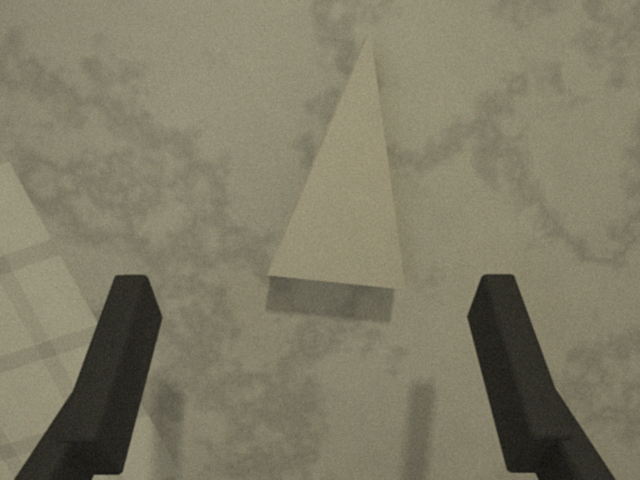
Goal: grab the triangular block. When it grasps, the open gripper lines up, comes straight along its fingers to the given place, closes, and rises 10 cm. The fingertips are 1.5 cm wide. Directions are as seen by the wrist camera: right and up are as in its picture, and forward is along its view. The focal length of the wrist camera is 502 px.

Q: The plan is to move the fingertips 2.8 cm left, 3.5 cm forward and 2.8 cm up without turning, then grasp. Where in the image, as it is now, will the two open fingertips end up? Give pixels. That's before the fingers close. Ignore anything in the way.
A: (104, 198) and (352, 198)

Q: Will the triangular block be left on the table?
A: Yes.

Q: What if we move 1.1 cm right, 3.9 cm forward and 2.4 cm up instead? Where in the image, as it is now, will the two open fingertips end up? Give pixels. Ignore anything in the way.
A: (228, 209) and (470, 209)

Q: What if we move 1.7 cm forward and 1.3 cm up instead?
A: (175, 244) and (455, 244)

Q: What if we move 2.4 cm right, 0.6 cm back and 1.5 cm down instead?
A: (246, 360) and (579, 359)
